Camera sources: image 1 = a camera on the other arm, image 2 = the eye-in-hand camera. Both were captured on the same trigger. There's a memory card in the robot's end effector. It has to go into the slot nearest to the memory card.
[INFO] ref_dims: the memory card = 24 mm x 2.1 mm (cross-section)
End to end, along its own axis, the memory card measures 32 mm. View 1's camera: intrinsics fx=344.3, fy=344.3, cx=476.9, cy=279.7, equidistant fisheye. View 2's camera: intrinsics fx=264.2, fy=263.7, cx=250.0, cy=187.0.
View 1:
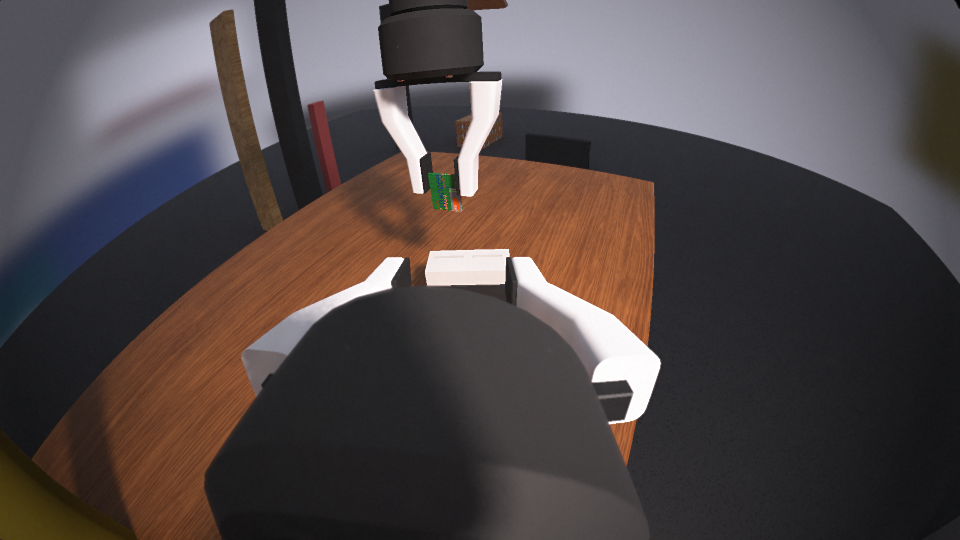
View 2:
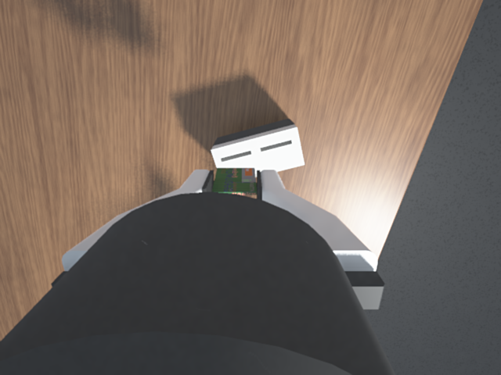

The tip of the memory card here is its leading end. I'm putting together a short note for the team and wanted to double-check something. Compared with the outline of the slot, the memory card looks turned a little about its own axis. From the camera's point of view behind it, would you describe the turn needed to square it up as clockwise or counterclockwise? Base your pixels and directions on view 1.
Counterclockwise
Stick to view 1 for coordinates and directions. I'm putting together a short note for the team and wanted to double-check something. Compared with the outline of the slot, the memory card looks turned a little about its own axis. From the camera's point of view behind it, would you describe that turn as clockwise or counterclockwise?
Clockwise
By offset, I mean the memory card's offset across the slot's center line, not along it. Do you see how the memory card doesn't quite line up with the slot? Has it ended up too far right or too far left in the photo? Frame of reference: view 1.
It's ended up too far right.
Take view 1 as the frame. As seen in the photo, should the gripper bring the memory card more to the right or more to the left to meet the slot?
It should bring it more to the left.
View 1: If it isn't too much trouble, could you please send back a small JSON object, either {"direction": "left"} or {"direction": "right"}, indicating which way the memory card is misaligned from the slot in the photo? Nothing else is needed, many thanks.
{"direction": "right"}
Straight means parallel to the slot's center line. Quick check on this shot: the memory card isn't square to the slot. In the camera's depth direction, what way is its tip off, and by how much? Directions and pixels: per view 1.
Away from the camera, 6°
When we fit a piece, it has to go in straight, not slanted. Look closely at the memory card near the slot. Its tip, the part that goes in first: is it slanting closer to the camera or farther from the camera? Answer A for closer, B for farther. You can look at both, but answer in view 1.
B
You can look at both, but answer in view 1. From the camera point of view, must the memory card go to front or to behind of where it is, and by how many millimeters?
To front, 2 mm
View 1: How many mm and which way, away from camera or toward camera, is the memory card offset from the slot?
2 mm away from the camera.
